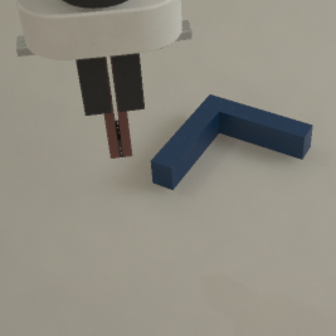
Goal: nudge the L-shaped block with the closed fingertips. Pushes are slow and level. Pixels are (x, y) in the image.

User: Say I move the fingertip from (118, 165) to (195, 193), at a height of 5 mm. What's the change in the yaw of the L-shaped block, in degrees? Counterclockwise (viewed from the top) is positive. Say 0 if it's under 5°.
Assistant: 30
